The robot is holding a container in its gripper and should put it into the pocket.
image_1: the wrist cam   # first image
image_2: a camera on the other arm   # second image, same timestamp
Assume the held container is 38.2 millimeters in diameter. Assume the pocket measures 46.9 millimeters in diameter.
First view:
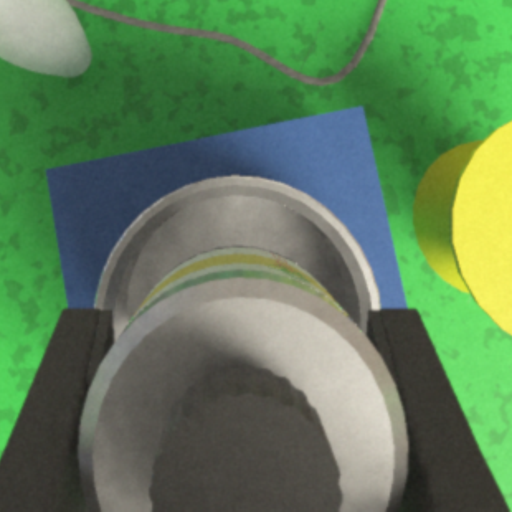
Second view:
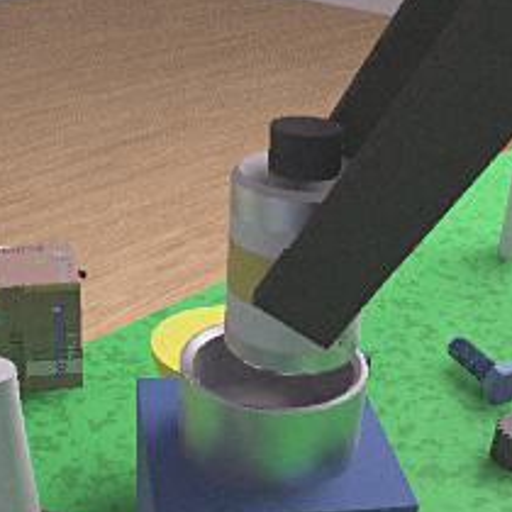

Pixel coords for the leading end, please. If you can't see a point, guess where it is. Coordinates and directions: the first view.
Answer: [238, 352]

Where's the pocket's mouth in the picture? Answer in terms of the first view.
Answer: [237, 322]

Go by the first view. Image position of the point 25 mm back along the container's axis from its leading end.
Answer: [240, 389]

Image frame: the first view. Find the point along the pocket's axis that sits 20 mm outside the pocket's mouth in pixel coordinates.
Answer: [238, 344]

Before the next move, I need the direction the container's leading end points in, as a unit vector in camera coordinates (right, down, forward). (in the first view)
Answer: [0.00, 0.15, 0.99]

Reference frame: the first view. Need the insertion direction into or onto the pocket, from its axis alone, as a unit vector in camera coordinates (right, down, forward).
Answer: [0.00, 0.15, 0.99]

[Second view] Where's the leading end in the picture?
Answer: [290, 345]

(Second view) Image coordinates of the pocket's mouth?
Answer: [274, 360]

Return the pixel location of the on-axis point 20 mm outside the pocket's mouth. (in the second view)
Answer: [278, 297]

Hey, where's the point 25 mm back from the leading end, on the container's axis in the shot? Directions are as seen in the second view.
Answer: [297, 264]

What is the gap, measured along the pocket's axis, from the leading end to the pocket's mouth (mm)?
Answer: 5.2

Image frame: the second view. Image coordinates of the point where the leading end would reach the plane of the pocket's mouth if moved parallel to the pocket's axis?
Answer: [289, 361]

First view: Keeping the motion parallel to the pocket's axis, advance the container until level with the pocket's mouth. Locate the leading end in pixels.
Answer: [237, 346]
